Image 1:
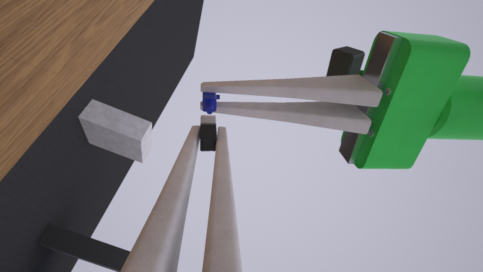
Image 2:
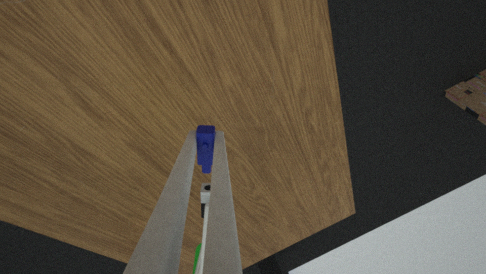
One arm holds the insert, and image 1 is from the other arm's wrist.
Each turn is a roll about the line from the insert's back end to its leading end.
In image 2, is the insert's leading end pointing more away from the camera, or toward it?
Away

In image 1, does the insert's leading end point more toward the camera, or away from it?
Toward
